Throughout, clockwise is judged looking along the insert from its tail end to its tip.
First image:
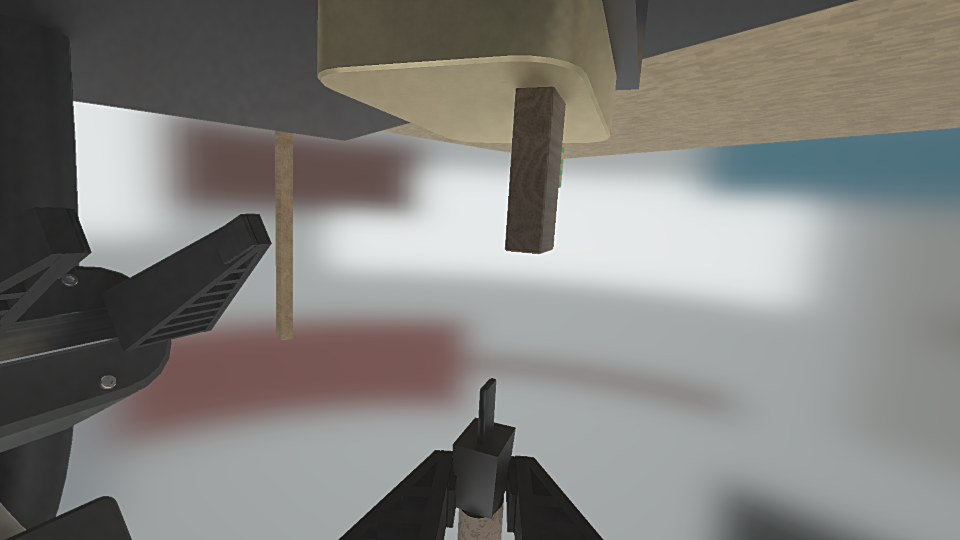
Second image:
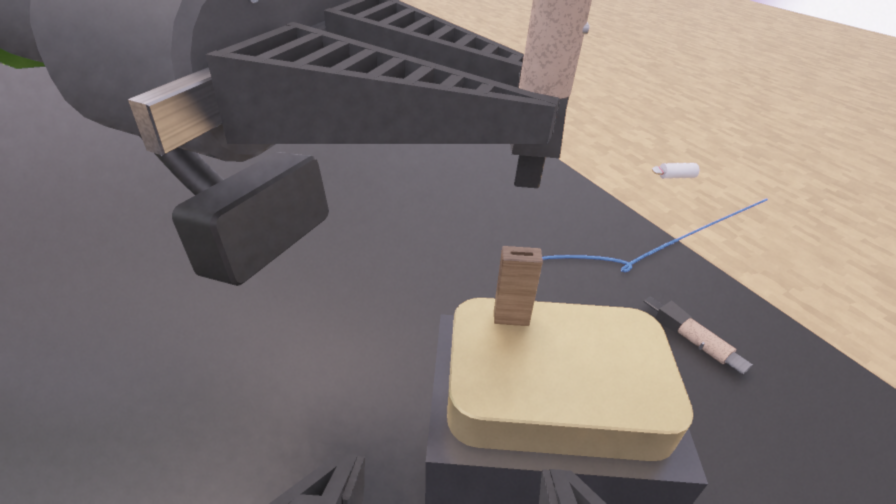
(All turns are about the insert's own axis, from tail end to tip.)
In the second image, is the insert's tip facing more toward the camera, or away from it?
Away
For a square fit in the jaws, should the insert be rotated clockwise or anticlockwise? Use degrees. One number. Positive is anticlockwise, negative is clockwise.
-19.0
